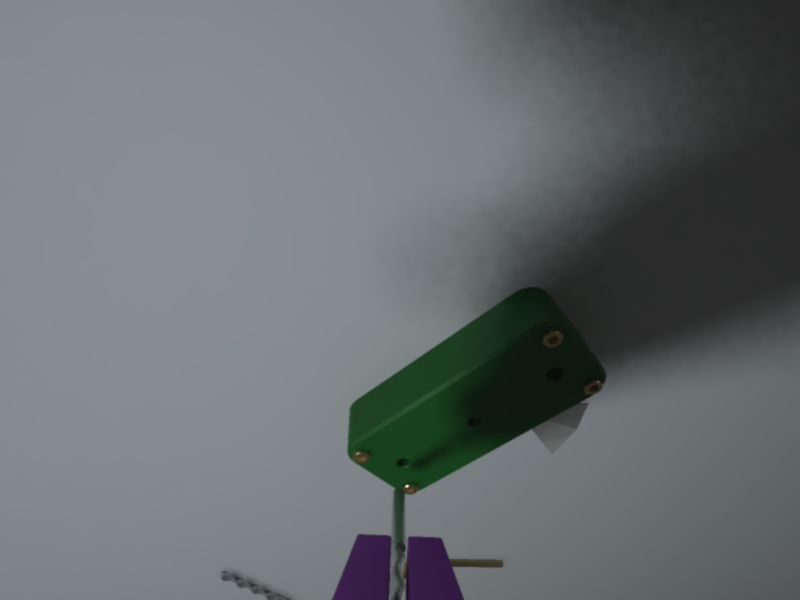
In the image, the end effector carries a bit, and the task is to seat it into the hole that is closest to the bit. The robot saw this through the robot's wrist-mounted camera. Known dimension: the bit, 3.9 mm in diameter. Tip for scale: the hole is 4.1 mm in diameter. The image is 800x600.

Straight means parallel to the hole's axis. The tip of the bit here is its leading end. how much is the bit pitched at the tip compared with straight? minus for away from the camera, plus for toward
-33.4°
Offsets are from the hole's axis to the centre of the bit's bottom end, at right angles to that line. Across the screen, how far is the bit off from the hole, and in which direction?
2.1 mm to the left
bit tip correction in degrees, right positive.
-1.7
